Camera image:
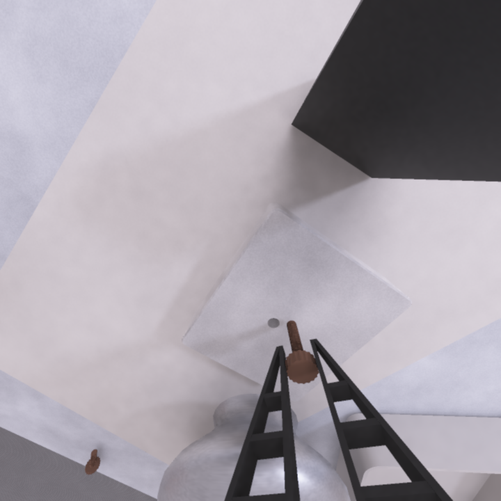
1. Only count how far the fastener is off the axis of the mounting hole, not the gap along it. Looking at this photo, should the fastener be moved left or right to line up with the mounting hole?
It should be moved left.
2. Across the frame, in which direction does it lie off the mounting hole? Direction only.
right
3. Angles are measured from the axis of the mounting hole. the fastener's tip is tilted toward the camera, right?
no
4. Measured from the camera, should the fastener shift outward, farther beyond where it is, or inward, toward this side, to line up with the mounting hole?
Outward
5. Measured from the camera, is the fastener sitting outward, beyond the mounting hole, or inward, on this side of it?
Inward
